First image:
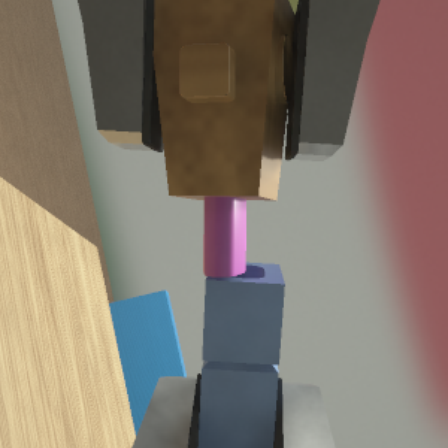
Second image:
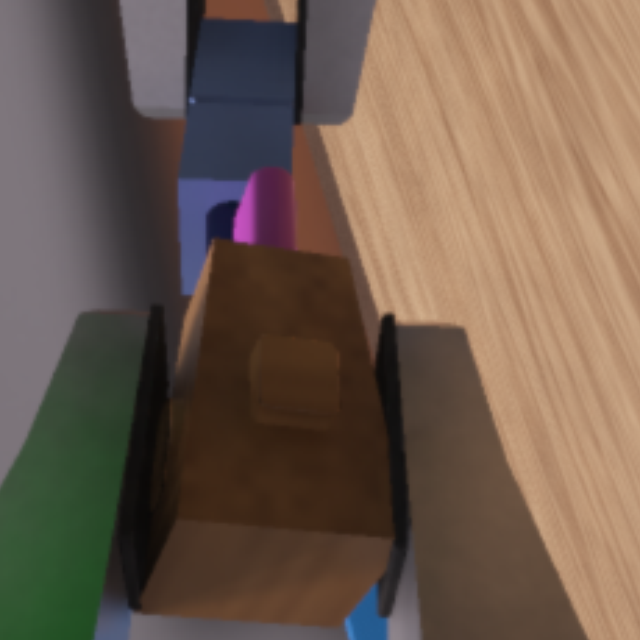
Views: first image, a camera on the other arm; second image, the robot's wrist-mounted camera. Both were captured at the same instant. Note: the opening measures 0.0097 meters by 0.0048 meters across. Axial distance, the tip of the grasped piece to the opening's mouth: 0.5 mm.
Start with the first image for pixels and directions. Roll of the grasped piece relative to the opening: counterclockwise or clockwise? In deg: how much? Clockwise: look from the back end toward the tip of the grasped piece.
13° clockwise

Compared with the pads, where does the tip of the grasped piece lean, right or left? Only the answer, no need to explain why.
right

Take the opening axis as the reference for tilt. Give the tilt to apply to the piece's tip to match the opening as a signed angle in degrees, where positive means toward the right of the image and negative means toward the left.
-2°

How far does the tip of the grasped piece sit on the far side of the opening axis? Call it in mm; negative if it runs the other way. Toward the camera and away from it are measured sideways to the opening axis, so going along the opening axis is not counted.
-5.6

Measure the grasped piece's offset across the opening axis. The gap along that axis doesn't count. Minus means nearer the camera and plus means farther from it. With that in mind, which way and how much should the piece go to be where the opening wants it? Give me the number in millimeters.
+5.6 mm

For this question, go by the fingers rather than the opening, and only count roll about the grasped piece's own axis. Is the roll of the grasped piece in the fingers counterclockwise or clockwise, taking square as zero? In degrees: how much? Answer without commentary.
13° clockwise

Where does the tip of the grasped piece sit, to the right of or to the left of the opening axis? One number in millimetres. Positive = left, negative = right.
2.5

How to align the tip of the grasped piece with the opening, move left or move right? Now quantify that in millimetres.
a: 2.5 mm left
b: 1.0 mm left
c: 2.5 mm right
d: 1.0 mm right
c

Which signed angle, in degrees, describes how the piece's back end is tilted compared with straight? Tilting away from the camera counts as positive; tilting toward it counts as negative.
+6°

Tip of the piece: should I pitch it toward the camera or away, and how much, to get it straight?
Away, 6°
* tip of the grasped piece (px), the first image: [225, 273]
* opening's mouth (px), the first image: [246, 271]
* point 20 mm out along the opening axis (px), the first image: [255, 108]
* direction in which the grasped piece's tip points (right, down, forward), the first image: [-0.02, 0.99, 0.10]
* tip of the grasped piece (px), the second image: [264, 199]
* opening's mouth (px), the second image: [234, 241]
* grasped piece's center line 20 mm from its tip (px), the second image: [264, 423]
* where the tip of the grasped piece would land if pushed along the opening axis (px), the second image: [264, 195]
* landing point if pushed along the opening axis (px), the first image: [225, 278]
